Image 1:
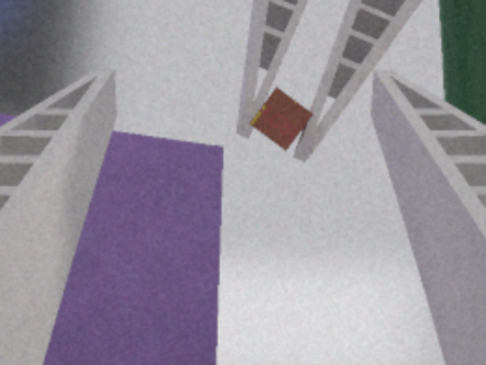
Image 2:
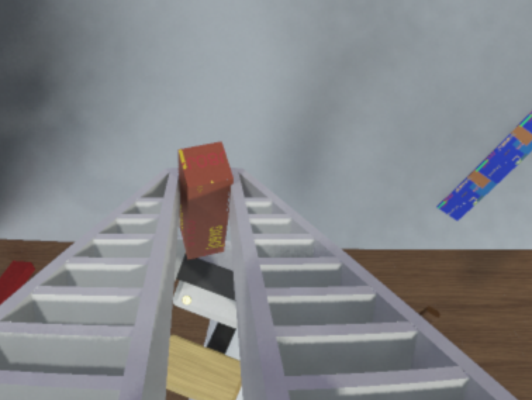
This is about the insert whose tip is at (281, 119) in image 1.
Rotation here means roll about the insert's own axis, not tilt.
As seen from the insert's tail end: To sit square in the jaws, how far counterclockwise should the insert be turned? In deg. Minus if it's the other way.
-14

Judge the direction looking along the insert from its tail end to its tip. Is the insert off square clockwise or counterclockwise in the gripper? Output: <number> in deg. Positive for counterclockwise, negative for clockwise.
+14

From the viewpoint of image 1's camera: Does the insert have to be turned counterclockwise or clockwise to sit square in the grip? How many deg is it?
Counterclockwise, 14°

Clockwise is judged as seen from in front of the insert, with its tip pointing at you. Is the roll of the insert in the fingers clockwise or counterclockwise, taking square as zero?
Clockwise
